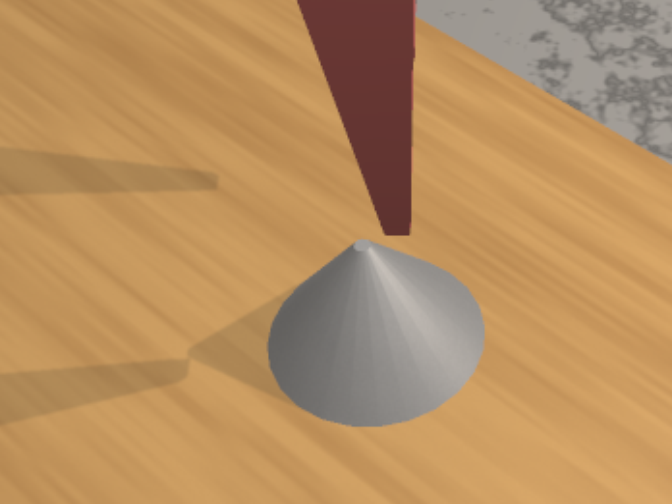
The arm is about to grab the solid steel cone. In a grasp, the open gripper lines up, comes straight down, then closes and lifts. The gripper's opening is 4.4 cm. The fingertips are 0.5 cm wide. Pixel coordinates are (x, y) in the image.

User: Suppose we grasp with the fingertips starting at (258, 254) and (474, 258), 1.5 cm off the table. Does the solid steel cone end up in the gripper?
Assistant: No.
